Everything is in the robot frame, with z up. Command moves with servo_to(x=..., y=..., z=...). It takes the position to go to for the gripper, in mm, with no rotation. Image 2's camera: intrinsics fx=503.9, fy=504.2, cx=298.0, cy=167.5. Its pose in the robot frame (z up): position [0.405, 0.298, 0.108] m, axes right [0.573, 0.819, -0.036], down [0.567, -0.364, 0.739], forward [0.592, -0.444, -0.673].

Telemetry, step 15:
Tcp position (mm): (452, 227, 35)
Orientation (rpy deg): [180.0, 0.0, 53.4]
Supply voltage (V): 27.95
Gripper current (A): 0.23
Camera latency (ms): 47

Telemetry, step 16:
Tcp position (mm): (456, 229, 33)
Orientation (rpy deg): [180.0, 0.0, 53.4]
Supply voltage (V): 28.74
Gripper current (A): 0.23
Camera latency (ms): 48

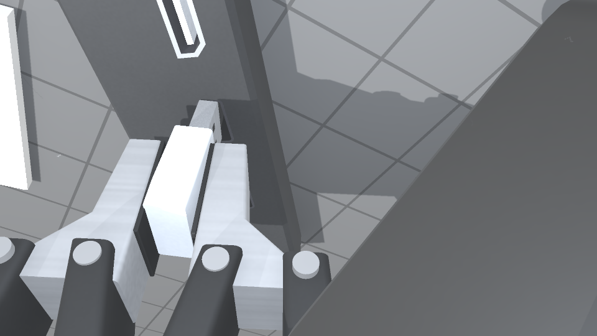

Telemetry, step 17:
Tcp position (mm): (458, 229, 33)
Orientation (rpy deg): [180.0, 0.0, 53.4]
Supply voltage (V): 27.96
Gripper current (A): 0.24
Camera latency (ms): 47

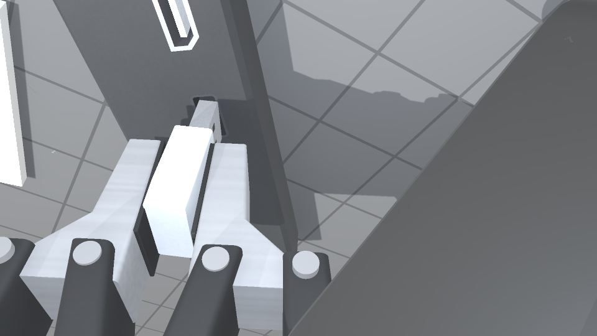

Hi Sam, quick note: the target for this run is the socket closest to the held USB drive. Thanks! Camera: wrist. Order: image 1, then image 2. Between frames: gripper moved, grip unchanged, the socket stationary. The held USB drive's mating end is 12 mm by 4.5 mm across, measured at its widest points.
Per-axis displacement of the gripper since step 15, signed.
(6, 2, -2)
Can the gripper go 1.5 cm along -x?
servo_to(x=443, y=229, z=33)
